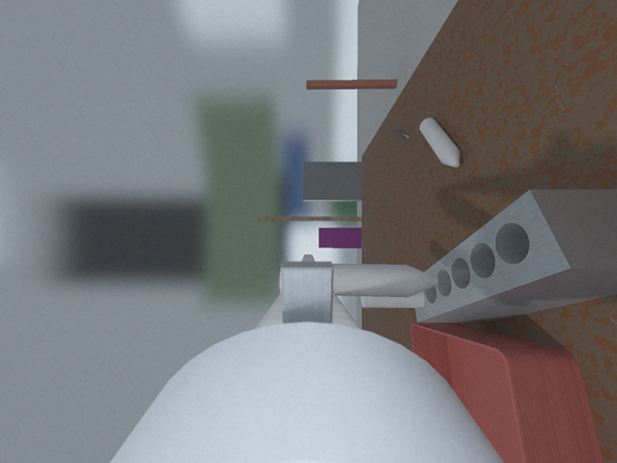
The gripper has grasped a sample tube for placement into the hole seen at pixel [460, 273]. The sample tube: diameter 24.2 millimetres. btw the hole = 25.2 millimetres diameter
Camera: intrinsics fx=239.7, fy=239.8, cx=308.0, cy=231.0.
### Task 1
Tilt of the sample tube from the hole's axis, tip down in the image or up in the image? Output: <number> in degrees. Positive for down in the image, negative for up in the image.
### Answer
+1
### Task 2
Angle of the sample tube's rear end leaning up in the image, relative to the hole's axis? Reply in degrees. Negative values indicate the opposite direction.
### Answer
+1
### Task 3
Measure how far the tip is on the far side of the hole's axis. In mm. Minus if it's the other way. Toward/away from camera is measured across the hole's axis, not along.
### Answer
-15.7
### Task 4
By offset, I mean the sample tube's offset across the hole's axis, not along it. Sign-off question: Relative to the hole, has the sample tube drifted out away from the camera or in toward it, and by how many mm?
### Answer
In toward the camera, 15.7 mm
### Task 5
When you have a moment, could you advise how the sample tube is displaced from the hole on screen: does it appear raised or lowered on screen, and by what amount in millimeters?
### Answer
Lowered, 6.6 mm
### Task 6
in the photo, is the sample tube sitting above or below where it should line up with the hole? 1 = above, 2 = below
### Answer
2
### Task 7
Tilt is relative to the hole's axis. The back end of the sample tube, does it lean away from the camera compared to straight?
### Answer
Yes
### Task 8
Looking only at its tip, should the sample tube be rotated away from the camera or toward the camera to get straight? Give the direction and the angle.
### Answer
Away from the camera, 2°
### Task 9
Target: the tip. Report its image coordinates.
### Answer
(436, 281)
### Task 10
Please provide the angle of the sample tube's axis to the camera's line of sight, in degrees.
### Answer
65°
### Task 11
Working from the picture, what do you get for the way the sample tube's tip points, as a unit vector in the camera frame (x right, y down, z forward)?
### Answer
[1.00, 0.01, -0.05]
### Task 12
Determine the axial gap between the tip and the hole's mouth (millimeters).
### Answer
28.1 mm
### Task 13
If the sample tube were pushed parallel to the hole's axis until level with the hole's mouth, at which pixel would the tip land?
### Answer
(473, 281)
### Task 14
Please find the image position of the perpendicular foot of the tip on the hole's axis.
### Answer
(425, 272)
